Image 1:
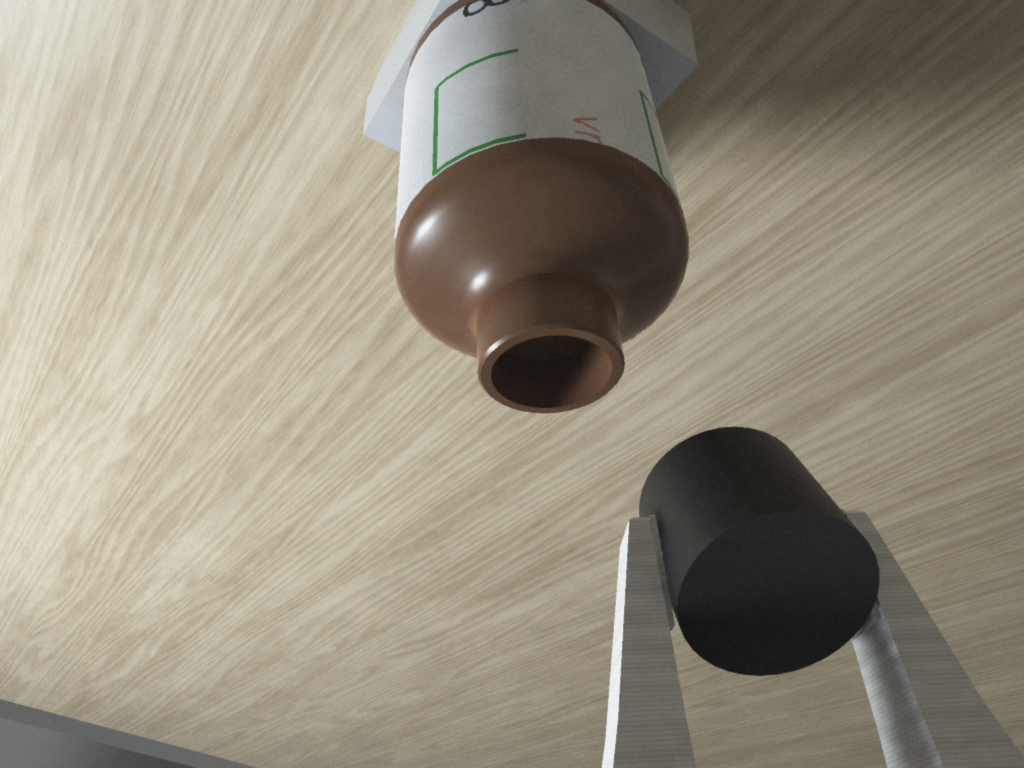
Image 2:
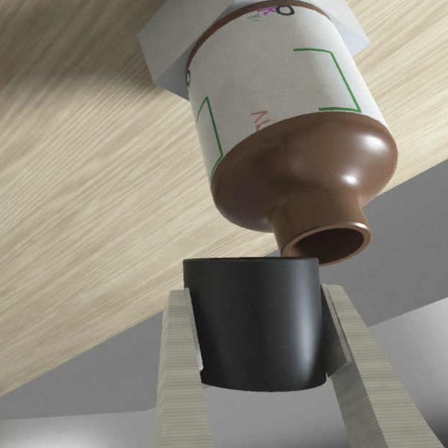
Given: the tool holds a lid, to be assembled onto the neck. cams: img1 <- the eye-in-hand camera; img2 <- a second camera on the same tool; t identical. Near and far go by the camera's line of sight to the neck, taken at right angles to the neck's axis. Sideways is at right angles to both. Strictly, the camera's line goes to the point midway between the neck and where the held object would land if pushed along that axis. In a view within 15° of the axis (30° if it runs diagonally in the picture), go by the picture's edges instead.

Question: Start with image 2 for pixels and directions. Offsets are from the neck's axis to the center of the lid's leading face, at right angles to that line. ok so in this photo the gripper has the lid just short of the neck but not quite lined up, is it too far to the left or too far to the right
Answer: too far to the left

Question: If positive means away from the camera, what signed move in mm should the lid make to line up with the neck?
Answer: +32 mm

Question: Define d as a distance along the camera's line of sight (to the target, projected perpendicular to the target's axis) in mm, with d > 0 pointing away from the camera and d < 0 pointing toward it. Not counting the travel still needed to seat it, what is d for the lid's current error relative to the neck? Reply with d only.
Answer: -32

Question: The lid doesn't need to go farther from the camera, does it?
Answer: Yes, it does.

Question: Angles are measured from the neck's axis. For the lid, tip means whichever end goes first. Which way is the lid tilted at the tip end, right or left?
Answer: Right

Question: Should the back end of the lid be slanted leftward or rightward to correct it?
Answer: It should be slanted rightward.

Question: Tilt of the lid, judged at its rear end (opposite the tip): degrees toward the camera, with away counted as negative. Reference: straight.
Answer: -28°

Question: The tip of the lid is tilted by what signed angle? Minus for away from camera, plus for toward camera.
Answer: +28°
